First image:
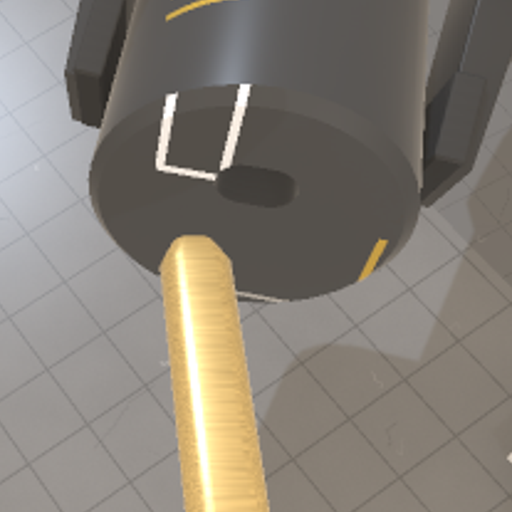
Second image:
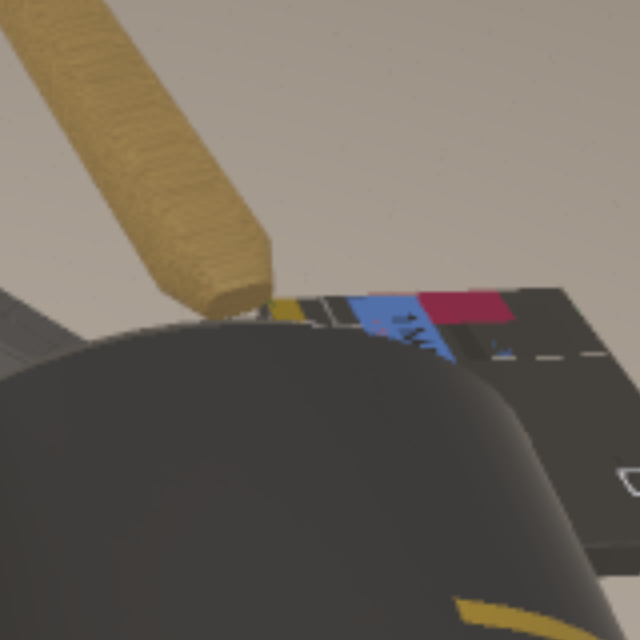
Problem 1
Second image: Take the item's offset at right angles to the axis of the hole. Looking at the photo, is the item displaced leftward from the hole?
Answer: No
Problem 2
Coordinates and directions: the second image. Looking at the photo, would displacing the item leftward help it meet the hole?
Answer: Yes
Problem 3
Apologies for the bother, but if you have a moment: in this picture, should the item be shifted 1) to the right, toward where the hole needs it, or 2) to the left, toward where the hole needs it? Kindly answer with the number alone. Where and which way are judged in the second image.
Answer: 2
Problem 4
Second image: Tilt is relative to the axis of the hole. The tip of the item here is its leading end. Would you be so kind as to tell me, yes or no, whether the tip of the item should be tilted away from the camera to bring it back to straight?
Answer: No
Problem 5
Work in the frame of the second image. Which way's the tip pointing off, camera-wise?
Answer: Away from the camera.
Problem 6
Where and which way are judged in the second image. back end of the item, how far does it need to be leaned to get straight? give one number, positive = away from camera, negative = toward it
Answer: +7°
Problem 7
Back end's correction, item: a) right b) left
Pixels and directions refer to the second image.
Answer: a
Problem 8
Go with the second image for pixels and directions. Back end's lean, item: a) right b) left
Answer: b
